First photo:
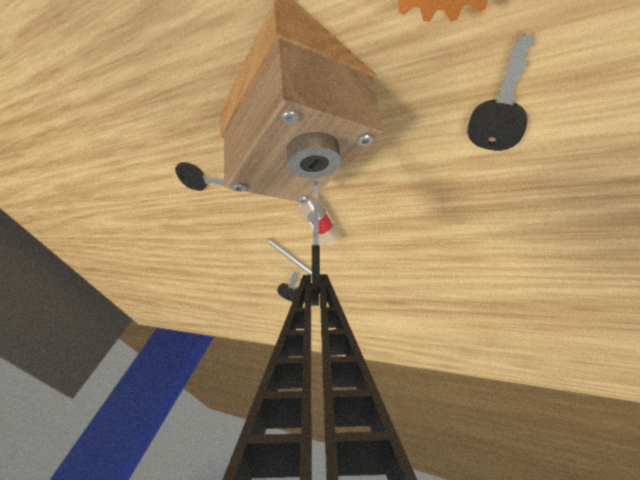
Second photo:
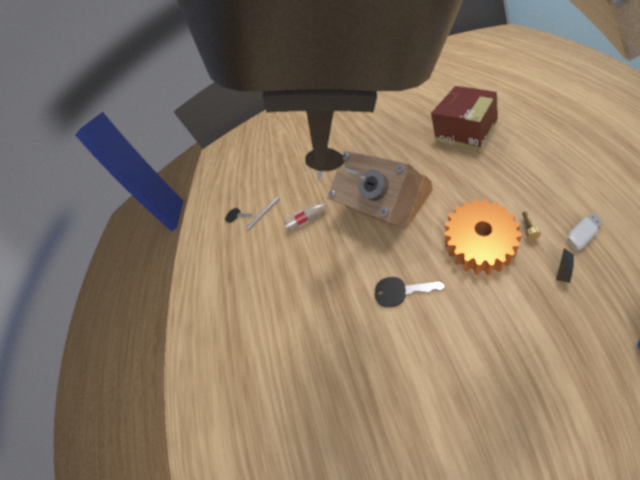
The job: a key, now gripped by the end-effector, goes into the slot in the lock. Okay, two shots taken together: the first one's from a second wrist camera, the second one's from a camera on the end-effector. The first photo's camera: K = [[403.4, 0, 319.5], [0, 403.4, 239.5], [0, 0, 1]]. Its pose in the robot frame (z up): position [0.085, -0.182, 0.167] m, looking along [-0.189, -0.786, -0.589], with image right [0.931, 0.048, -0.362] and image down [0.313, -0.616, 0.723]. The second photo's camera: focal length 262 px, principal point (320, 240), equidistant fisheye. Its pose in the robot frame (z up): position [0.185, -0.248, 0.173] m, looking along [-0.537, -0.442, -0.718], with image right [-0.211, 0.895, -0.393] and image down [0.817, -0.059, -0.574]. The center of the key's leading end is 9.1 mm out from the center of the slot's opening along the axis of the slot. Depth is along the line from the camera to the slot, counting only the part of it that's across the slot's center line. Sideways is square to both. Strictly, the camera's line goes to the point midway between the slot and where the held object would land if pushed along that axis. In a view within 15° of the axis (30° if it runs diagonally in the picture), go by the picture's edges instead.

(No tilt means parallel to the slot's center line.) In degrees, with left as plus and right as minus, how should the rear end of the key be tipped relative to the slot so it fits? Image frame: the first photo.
-6°

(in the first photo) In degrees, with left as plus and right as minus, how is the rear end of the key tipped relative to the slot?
+6°

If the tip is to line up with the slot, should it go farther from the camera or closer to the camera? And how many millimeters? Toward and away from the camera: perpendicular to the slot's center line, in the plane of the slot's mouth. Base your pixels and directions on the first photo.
farther, 0.7 mm

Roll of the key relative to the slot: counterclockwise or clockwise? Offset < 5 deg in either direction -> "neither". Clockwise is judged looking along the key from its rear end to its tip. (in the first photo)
counterclockwise

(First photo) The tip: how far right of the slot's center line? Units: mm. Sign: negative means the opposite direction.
0.0

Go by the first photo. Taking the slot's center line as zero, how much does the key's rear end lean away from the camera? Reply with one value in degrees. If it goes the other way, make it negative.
8

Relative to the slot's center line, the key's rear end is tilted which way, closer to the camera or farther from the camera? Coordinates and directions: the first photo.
farther
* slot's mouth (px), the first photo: (314, 163)
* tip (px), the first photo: (316, 181)
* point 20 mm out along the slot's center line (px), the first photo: (318, 206)
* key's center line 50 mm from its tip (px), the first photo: (315, 304)
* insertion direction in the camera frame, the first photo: [-0.10, -0.92, 0.39]
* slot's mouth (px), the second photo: (370, 183)
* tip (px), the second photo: (365, 180)
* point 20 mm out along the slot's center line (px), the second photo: (355, 175)
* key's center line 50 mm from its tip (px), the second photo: (310, 153)
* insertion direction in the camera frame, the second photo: [0.66, 0.11, 0.74]
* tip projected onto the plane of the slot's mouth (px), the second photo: (371, 183)
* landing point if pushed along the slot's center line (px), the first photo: (314, 162)
